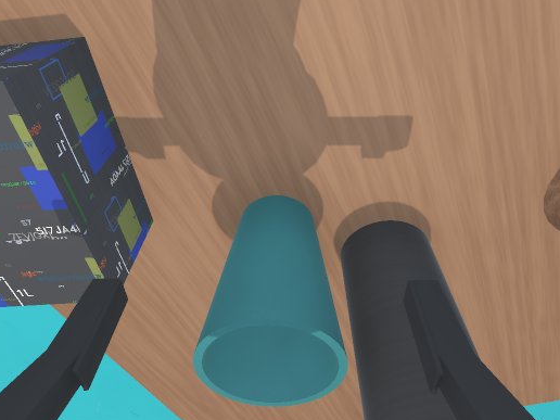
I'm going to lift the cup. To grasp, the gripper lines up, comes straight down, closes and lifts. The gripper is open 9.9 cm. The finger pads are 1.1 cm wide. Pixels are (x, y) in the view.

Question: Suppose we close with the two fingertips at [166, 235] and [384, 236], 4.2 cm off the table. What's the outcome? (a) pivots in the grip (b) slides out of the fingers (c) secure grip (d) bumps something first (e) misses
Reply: b
